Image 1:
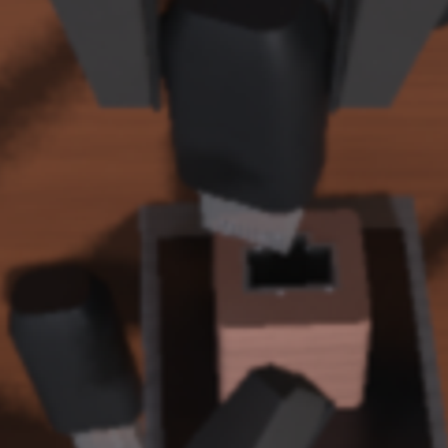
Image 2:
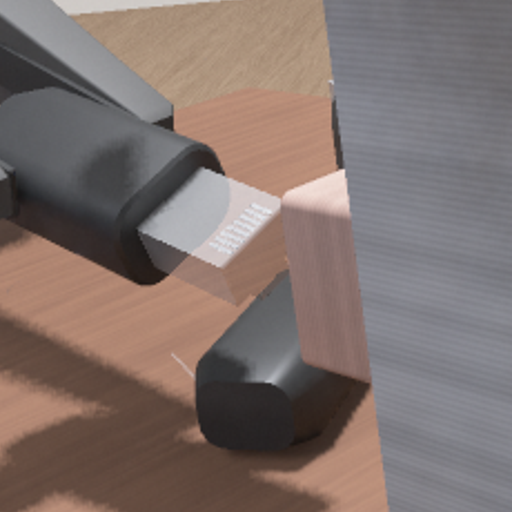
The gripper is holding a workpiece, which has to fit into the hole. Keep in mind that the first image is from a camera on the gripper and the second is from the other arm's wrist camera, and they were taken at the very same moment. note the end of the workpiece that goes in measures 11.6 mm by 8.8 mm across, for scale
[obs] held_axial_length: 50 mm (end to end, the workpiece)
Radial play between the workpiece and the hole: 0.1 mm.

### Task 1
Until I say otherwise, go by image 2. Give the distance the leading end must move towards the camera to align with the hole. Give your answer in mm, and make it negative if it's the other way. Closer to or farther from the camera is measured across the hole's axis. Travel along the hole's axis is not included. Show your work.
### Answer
Image 2: leading end at [263, 254], hole at [358, 252]
Image 1: leading end at [253, 220], hole at [290, 267]
Let g be the gap along the axis, d the offset away from image 2's camera, and s the offset downward in image 2
s ≈ 2.6 mm
In image 2 it looks 10.5 mm out along the axis: 0.72 g - 0.69 d + 0.01 s = 10.5
In image 1 it looks 6.1 mm out along the axis: 0.61 g + 0.44 d + 0.66 s = 6.1
Solving: g = 10.3 mm, d = -4.4 mm
Answer: -4.4

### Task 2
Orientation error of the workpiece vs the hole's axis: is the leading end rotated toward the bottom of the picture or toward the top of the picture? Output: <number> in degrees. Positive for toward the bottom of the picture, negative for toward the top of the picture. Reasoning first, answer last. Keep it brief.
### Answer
Leading end at [263, 254]
50 mm back along its center line: [5, 141]
If it were straight, that would be at [25, 197]
The difference has a component of 49.9 px toward the top of the picture
At about 7.3 px/mm, that's 49.9 / 7.3 = 6.8 mm
Its rear end leans asin(6.8 / 50) = 8° that way, so its leading end points toward the bottom of the picture
Answer: 8

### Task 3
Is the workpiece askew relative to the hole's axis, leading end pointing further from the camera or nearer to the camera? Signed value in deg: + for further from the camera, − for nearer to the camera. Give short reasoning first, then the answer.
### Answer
Leading end at [263, 254]
50 mm back along its center line: [5, 141]
If it were straight, that would be at [25, 197]
The difference has a component of 35.2 px nearer to the camera
At about 6.28 px/mm, that's 35.2 / 6.28 = 5.6 mm
Its rear end leans asin(5.6 / 50) = 6° that way, so its leading end points further from the camera
Answer: 6

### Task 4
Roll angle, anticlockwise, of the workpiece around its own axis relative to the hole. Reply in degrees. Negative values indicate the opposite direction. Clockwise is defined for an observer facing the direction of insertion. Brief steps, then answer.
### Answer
Across its leading end, its midline runs from [230, 288] to [296, 221]
Matched to the hole, that would run from [226, 271] to [299, 238]
So it's rolled about 24° clockwise
Answer: -24

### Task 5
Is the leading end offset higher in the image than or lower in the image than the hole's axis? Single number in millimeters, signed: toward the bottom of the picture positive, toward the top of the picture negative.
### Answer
2.6
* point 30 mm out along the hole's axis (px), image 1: [295, 119]
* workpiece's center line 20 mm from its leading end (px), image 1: [249, 140]
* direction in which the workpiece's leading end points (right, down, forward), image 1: [0.05, 0.37, 0.93]
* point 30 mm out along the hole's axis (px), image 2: [190, 215]
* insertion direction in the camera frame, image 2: [0.69, 0.13, -0.71]
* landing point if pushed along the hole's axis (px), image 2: [326, 269]
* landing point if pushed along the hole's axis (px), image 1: [253, 267]
